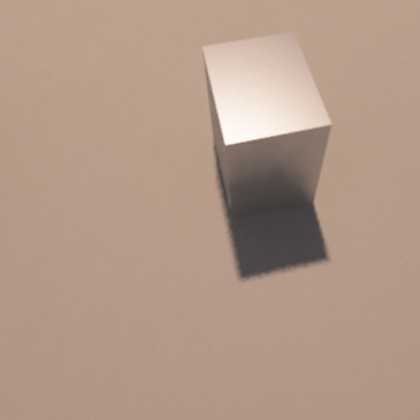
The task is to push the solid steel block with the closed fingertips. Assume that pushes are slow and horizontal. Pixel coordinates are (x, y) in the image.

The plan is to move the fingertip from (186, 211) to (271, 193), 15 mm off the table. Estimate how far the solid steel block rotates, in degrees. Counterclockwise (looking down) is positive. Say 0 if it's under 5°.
44
